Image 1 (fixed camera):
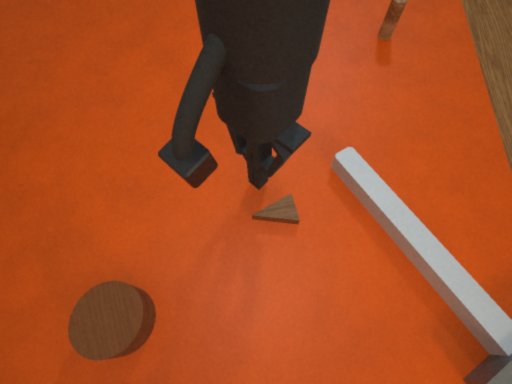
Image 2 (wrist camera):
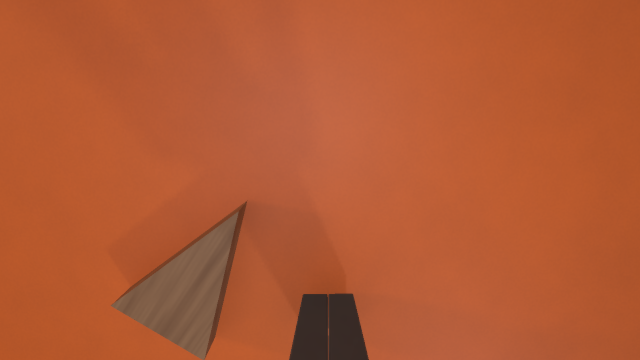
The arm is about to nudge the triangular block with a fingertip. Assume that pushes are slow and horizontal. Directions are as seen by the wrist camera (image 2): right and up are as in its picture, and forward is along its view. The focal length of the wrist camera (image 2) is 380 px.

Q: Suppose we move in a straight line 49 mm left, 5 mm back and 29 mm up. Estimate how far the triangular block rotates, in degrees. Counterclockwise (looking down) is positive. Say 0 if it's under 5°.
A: 48

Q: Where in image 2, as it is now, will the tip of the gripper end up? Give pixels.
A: [178, 234]

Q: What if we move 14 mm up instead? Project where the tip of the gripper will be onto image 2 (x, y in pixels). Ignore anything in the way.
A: [328, 275]
